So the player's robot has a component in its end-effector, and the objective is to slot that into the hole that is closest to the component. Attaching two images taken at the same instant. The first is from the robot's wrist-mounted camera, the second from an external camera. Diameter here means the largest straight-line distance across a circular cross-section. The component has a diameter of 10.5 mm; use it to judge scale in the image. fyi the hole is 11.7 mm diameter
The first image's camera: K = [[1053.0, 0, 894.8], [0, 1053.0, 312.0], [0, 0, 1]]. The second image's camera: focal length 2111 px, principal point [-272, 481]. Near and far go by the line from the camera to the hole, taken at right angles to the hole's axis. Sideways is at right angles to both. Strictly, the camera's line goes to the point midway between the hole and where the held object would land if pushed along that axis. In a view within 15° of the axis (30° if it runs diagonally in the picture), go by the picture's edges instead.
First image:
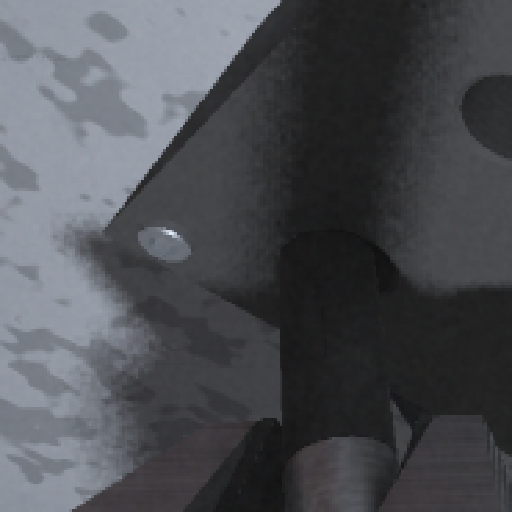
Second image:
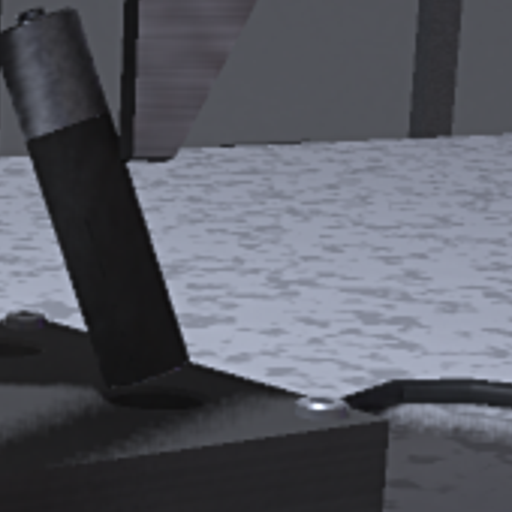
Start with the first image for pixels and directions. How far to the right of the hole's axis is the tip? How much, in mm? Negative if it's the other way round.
-2.1
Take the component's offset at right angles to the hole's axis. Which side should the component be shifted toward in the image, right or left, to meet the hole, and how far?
Right, 2.1 mm
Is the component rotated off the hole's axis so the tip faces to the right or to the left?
Left
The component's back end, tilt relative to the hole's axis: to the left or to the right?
Right
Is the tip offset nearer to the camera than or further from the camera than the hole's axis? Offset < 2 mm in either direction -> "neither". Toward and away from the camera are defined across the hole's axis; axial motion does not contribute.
Nearer
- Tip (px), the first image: [326, 260]
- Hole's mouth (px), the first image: [344, 267]
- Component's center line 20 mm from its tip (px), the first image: [336, 386]
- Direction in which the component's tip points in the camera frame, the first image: [-0.37, -0.72, 0.59]
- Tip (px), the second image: [148, 375]
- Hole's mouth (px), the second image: [156, 397]
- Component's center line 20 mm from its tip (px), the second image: [96, 215]
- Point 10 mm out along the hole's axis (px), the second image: [160, 316]
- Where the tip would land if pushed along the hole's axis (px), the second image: [147, 406]
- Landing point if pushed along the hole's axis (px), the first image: [337, 239]
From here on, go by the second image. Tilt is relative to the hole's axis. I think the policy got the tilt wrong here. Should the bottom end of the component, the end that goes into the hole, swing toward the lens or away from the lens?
away
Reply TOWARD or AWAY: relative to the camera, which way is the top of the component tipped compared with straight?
AWAY
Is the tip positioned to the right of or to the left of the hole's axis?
Left
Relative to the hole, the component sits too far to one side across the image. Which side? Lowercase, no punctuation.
left
